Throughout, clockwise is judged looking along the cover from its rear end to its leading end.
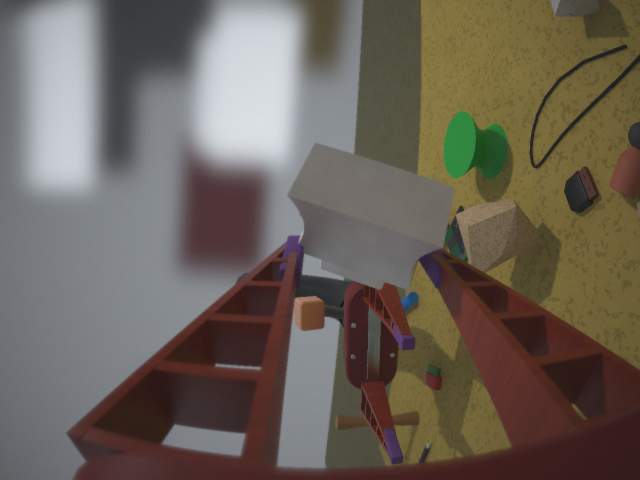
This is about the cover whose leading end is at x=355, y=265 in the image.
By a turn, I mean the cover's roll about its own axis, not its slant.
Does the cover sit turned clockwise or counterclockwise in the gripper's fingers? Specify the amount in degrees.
20° clockwise

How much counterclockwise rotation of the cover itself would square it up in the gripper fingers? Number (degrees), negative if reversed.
20

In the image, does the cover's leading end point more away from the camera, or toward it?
Away
